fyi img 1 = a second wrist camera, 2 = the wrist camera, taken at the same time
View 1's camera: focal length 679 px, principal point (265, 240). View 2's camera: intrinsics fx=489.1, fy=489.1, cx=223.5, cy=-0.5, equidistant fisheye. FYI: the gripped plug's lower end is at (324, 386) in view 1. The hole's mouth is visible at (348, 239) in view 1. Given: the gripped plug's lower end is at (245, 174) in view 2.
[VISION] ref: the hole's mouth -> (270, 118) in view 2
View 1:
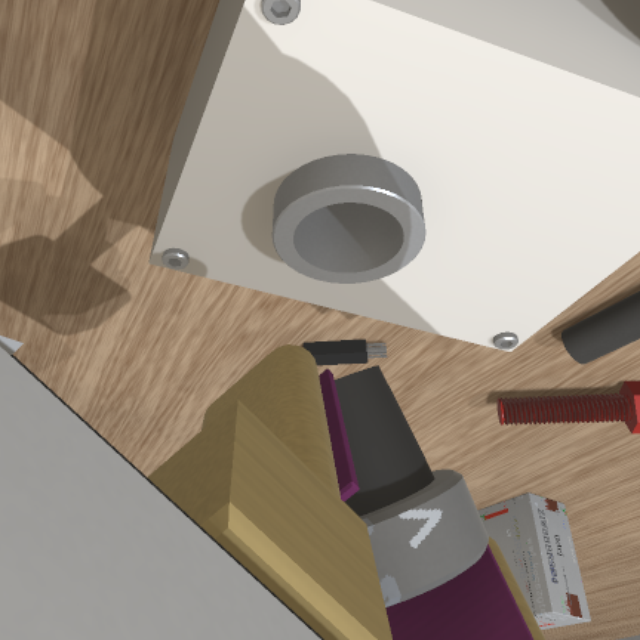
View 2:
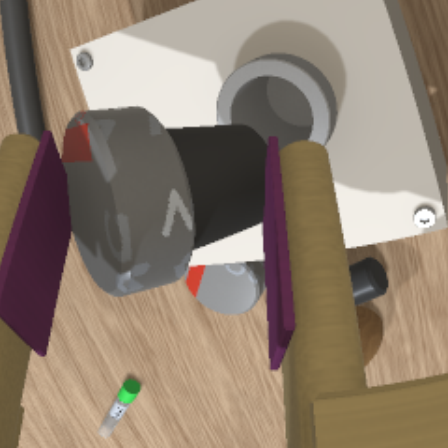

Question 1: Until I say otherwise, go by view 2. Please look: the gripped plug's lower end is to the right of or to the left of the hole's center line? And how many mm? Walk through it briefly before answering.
Leading end at (245, 174), hole at (270, 118)
Gap along the axis ≈ 36.0 mm
Pushed straight in, it lands at (297, 121)
Its miss has a component of 26.7 px to the right
Scale that way ≈ 3.76 px/mm
Offset = 26.7 / 3.76 = 7.1 mm
Answer: 7.1 mm right
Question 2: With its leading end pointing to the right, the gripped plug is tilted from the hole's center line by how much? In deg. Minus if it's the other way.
32
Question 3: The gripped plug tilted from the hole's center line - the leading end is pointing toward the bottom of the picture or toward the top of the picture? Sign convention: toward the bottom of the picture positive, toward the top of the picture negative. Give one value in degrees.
2
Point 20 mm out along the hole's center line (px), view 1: (351, 322)
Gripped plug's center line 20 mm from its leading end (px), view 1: (370, 506)
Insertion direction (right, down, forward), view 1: [0.05, -0.77, 0.64]
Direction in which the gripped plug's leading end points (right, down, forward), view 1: [-0.35, -0.90, 0.26]
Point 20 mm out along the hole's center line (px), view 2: (241, 143)
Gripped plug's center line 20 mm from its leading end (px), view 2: (147, 195)
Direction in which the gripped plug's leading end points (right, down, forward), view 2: [0.83, 0.00, 0.55]
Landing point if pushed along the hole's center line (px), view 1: (322, 224)
